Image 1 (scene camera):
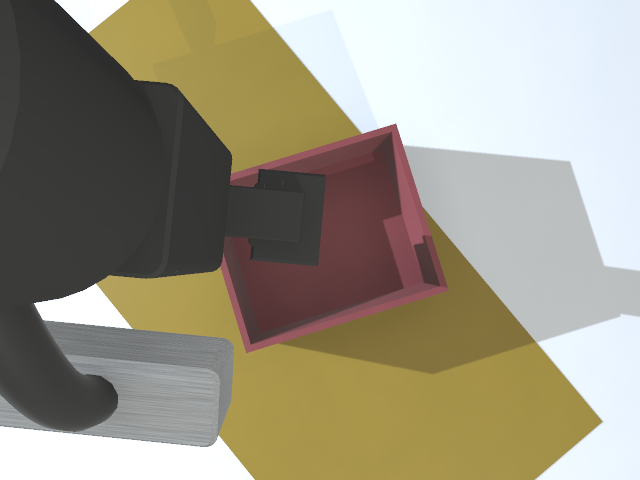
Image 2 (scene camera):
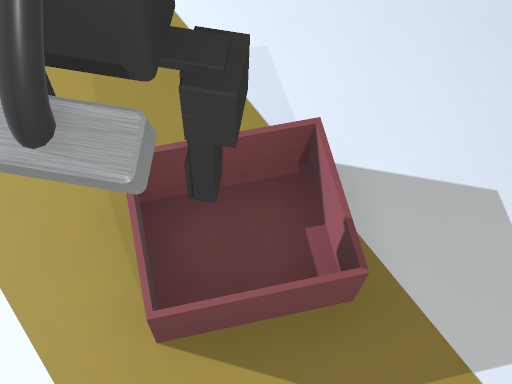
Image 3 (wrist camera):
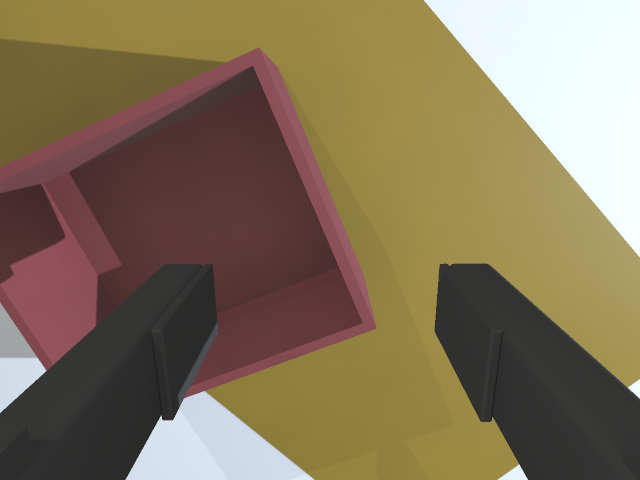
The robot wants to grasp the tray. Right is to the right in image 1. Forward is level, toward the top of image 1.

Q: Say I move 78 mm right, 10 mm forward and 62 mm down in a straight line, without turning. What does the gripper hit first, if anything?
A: The tray
